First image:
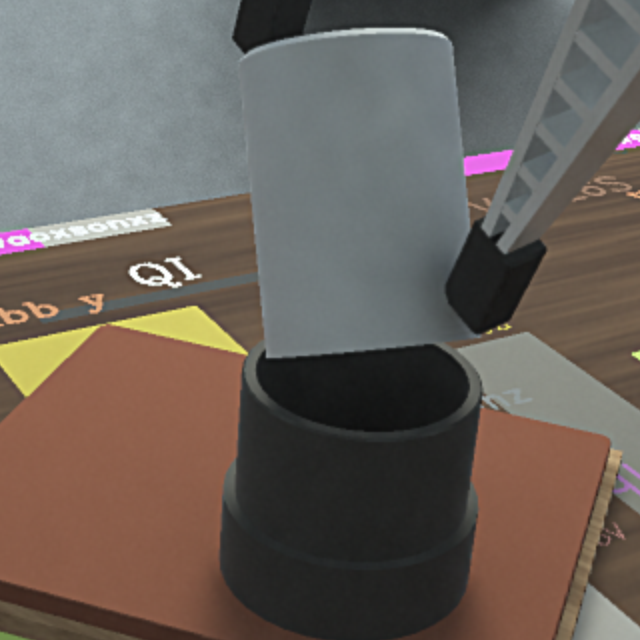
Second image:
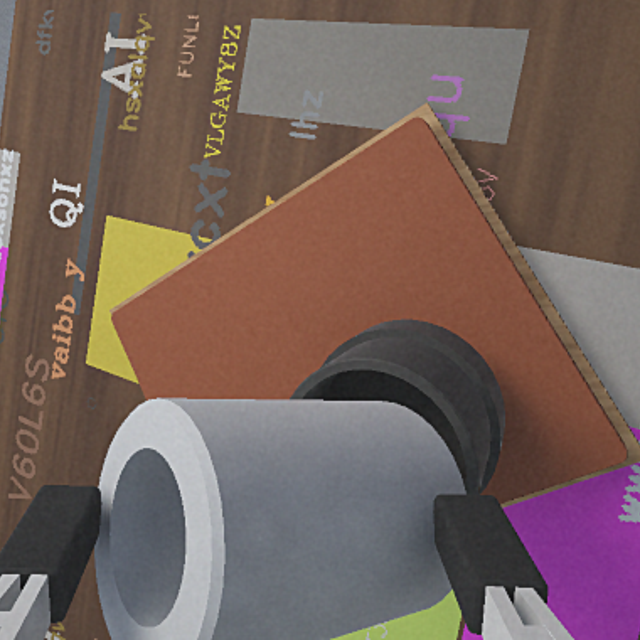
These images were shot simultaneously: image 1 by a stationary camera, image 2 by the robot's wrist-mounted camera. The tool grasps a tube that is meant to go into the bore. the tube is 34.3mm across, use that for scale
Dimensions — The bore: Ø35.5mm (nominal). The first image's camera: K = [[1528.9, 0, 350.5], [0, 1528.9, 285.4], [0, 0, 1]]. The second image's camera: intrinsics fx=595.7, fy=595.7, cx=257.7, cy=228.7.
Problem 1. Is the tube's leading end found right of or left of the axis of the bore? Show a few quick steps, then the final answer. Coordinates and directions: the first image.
Leading end at (373, 347), bore at (362, 374)
Gap along the axis ≈ 8.5 mm
Pushed straight in, it lands at (369, 393)
Its miss has a component of 8.0 px right
Scale that way ≈ 6.12 px/mm
Offset = 8.0 / 6.12 = 1.3 mm
Answer: right
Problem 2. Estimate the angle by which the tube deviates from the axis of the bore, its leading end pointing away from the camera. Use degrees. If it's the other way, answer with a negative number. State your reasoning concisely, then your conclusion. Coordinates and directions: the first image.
If it were straight, the tube would be seen about 62° from end-on
It's seen about 89° from end-on
Its tail end leans 89 - 62 = 27° away from the camera, so its leading end points toward the camera
Answer: -27
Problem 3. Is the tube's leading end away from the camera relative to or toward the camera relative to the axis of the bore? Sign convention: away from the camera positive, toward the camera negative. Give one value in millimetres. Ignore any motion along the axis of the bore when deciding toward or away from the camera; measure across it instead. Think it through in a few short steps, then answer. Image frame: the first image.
The first image: leading end at (373, 347), bore at (362, 374)
The second image: leading end at (385, 500), bore at (370, 460)
Let g be the gap along the axis, d the offset away from the first image's camera, and s the offset to the right in the first image
s ≈ 1.3 mm
In the first image it looks 4.6 mm out along the axis: 0.87 g + 0.49 d = 4.6
In the second image it looks 6.0 mm across the axis (right is positive): -0.98 d + 0.22 s = 6.0
Solving: g = 8.6 mm, d = -5.8 mm
Answer: -5.8
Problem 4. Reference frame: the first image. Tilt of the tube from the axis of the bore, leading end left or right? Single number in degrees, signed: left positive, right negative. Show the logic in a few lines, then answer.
Leading end at (373, 347)
30 mm back along its center line: (355, 160)
If it were straight, that would be at (391, 172)
The difference has a component of 38.0 px left
At about 6.45 px/mm, that's 38.0 / 6.45 = 5.9 mm
Its tail end leans asin(5.9 / 30) = 11° that way, so its leading end points right
Answer: -11
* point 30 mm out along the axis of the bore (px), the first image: (379, 208)
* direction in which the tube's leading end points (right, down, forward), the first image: [0.10, 1.00, -0.02]
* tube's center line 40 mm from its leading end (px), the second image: (195, 526)
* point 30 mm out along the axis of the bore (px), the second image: (316, 532)
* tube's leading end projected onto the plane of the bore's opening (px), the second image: (396, 481)
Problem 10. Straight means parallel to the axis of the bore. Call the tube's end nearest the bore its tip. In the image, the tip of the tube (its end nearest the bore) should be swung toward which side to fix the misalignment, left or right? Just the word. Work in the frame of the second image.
left
